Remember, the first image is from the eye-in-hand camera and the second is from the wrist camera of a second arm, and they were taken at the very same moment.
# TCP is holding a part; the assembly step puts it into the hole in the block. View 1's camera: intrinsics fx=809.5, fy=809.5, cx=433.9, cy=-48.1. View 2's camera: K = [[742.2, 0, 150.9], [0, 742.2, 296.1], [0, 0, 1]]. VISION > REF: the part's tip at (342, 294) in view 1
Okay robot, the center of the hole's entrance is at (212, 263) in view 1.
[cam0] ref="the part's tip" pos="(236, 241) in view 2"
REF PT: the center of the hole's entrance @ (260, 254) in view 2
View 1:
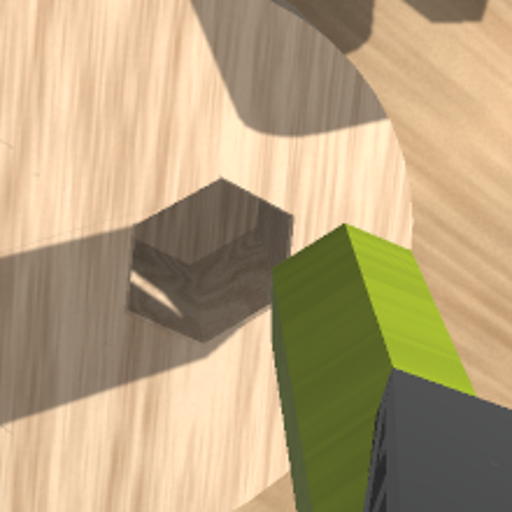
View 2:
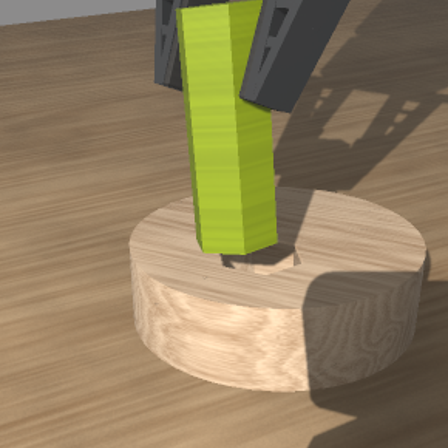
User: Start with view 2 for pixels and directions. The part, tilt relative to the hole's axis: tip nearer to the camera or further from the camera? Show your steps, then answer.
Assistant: If it were straight, the part would be seen about 66° from end-on
It's seen about 72° from end-on
Its rear end leans 72 - 66 = 6° further from the camera, so its tip points nearer to the camera
Final answer: nearer
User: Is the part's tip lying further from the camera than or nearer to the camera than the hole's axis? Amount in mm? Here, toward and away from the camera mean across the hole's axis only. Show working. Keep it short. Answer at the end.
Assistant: View 2: tip at (236, 241), hole at (260, 254)
View 1: tip at (342, 294), hole at (212, 263)
Let g be the gap along the axis, d the offset away from view 2's camera, and s the offset to the right in view 2
s ≈ -7.2 mm
In view 2 it looks 3.6 mm out along the axis: 0.9 g + 0.43 d + 0.01 s = 3.6
In view 1 it looks 17.1 mm across the axis (right is positive): -0.99 d - 0.12 s = 17.1
Solving: g = 11.9 mm, d = -16.4 mm
Final answer: nearer, 16.4 mm
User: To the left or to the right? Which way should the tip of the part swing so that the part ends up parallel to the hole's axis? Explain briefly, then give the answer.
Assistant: Tip at (236, 241)
50 mm back along its center line: (223, 59)
If it were straight, that would be at (237, 61)
The difference has a component of 15.3 px to the left
At about 3.91 px/mm, that's 15.3 / 3.91 = 3.9 mm
Its rear end leans asin(3.9 / 50) = 4° that way, so its tip points to the right
Final answer: left
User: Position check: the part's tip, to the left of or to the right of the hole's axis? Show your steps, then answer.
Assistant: Tip at (236, 241), hole at (260, 254)
Gap along the axis ≈ 11.8 mm
Pushed straight in, it lands at (235, 278)
Its miss has a component of 23.9 px to the left
Scale that way ≈ 3.33 px/mm
Offset = 23.9 / 3.33 = 7.2 mm
Final answer: left
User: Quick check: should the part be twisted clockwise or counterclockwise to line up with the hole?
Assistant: clockwise
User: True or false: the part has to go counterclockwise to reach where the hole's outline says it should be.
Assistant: False.
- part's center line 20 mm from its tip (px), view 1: (370, 393)
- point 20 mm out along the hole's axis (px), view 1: (228, 336)
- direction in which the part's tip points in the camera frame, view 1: [-0.29, -0.24, 0.93]
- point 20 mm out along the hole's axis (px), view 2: (261, 194)
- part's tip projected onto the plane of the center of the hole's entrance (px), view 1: (323, 256)
